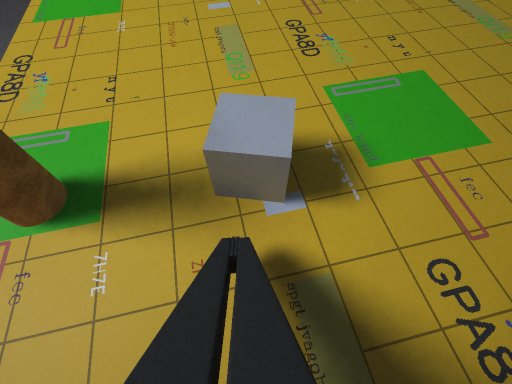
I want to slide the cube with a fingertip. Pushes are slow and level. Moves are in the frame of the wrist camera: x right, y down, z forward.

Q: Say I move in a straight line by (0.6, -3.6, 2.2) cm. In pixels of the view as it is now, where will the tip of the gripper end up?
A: (250, 173)

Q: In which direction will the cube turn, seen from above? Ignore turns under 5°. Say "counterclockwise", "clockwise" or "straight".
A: straight

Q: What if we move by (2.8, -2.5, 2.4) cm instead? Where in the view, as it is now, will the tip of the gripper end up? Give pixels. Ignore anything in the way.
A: (289, 191)
